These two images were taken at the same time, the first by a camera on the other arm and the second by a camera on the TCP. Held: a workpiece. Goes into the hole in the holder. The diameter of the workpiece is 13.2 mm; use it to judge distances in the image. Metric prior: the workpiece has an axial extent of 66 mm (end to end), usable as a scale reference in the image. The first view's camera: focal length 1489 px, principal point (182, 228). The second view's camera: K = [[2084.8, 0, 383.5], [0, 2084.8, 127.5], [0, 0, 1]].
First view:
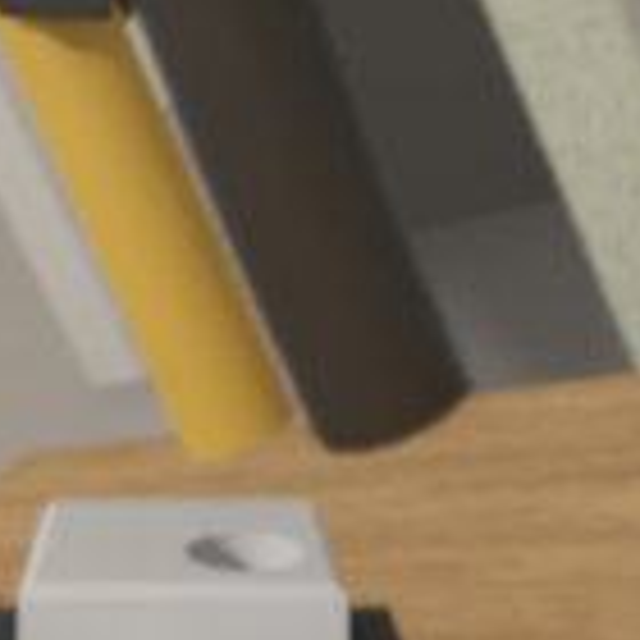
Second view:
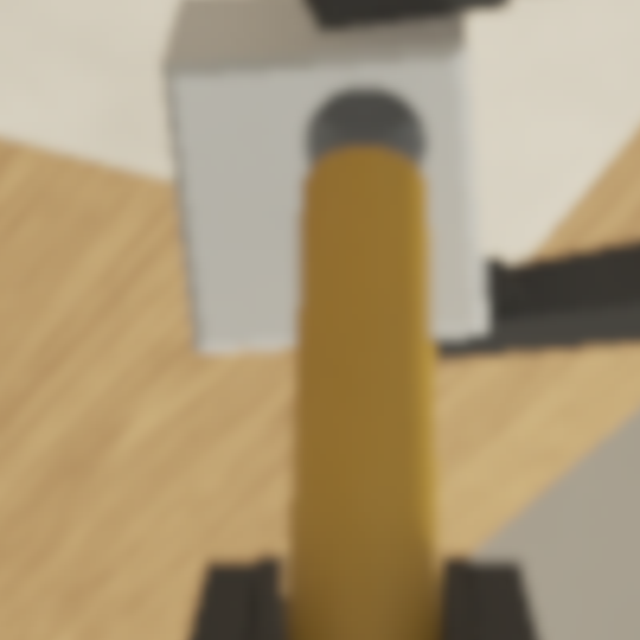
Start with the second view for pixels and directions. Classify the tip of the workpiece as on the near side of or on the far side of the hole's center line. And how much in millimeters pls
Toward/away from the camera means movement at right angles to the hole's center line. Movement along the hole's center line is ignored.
far side, 0.1 mm
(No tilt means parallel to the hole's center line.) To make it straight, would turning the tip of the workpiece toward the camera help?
No
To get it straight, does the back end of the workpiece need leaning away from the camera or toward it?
Toward the camera
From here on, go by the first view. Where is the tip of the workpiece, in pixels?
(243, 434)
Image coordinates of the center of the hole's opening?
(244, 551)
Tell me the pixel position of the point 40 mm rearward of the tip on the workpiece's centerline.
(96, 106)
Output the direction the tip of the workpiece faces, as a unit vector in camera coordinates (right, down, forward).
[0.41, 0.91, 0.06]
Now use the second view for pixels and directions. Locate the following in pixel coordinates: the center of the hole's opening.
(365, 144)
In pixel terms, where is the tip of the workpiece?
(364, 192)
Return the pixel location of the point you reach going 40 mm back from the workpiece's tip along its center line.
(363, 522)
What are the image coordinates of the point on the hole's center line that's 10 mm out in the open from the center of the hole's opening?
(365, 179)
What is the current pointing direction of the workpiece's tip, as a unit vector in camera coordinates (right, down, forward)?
[0.00, -0.70, 0.71]
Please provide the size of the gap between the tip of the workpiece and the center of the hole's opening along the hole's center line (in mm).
13.3 mm
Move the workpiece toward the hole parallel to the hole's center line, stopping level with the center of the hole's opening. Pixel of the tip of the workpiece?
(364, 145)
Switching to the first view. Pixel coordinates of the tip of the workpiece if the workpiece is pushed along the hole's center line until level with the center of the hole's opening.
(243, 550)
